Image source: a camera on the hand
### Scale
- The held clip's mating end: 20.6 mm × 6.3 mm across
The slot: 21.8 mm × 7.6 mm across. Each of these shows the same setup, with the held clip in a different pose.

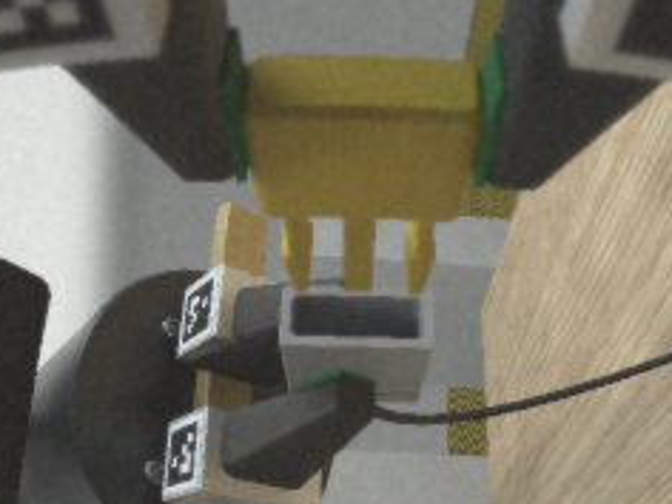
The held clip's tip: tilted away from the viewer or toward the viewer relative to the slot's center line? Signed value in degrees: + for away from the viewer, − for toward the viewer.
0.0
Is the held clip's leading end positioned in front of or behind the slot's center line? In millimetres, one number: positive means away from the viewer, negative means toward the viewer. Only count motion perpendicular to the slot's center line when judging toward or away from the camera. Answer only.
0.0
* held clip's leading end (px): (358, 274)
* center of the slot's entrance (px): (357, 316)
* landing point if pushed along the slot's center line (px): (357, 316)

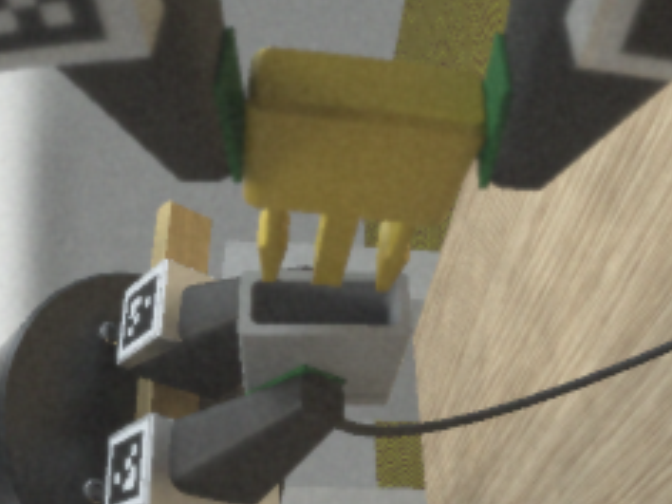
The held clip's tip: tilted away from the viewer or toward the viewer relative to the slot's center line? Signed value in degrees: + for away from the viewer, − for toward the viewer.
+4.6
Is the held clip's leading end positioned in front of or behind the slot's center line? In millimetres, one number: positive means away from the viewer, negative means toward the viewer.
+4.7
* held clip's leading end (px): (327, 267)
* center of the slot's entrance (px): (325, 302)
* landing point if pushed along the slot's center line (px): (326, 275)

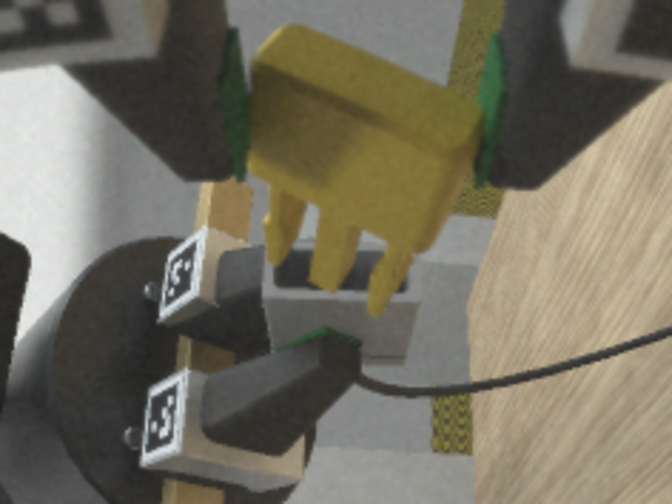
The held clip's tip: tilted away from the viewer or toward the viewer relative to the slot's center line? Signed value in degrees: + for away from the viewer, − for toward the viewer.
0.0
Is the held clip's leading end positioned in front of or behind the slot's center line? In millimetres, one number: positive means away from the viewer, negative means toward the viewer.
-5.3
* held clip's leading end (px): (331, 273)
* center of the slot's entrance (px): (342, 269)
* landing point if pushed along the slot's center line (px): (331, 299)

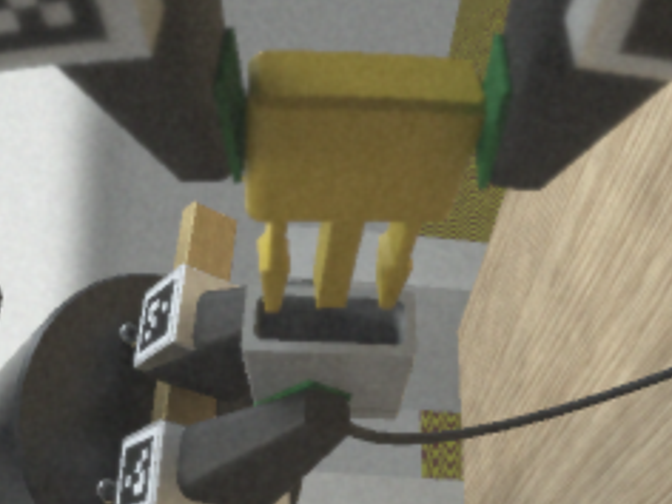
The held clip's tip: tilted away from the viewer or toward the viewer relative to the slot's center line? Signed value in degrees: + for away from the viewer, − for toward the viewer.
-4.3
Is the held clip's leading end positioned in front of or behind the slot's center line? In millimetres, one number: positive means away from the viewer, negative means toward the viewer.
+3.4
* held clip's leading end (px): (328, 291)
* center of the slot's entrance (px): (330, 319)
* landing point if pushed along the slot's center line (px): (328, 298)

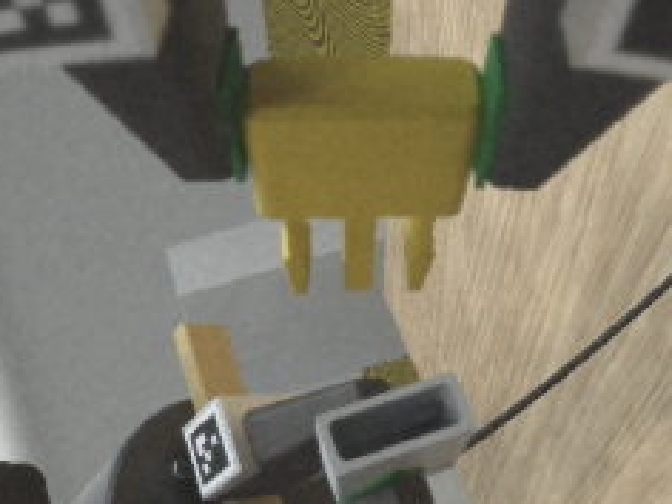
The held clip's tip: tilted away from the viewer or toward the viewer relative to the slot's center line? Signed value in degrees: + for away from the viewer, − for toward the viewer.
-0.4
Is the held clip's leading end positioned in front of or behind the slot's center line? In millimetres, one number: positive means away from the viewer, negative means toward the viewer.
+15.5
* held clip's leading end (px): (356, 274)
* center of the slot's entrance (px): (396, 421)
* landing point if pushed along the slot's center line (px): (356, 333)

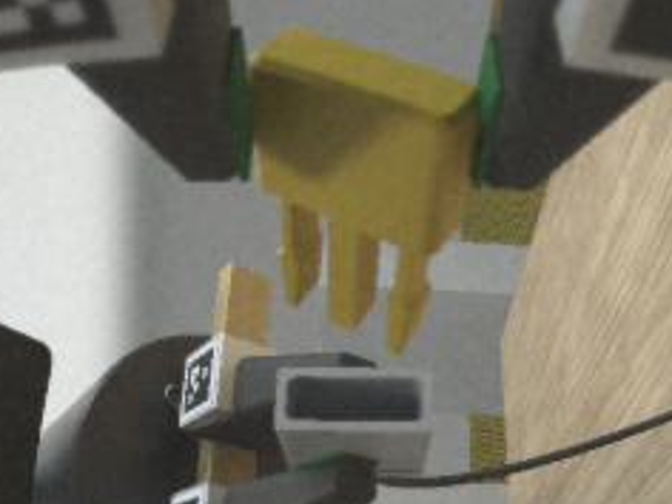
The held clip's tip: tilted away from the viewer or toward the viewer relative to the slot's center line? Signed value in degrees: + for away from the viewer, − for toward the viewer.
-11.1
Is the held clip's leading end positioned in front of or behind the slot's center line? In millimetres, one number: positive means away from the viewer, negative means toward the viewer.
+6.3
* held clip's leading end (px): (351, 313)
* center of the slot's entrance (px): (354, 398)
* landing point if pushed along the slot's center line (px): (354, 362)
